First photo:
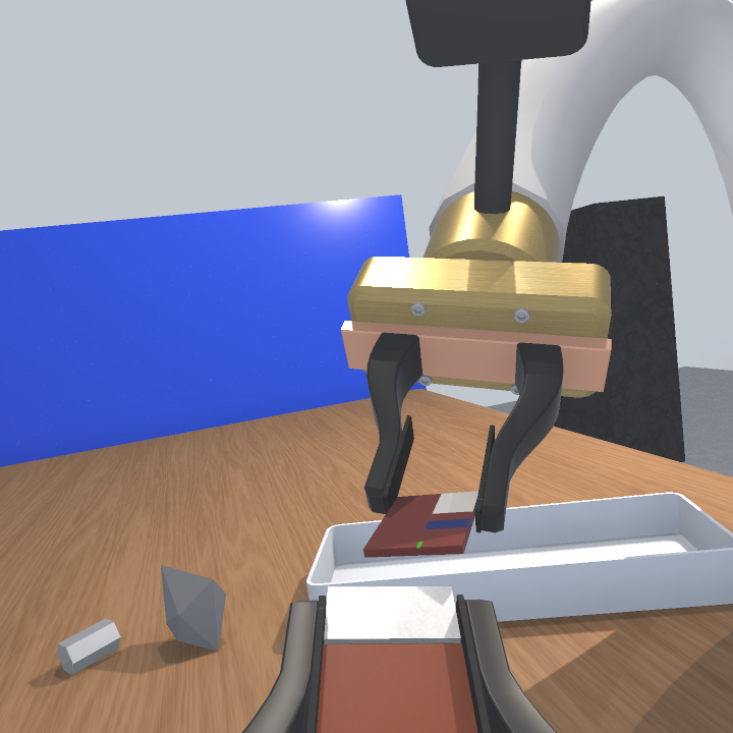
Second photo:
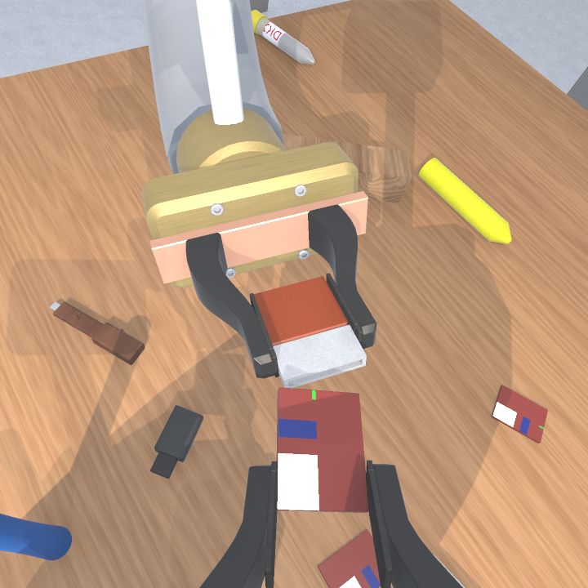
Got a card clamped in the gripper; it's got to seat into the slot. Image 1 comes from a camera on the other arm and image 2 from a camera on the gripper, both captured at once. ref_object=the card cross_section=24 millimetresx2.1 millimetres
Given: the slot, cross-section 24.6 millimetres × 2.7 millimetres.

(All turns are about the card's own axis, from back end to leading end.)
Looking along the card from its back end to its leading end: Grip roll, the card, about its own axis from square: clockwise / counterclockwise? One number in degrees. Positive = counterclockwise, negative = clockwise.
-14
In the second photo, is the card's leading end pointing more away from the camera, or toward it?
Away
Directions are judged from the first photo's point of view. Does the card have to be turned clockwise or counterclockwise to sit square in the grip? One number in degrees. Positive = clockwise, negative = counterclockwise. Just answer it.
14
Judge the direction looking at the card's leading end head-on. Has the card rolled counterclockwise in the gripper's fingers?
Yes
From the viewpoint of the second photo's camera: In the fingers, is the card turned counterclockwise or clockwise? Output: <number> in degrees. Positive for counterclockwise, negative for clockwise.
-14
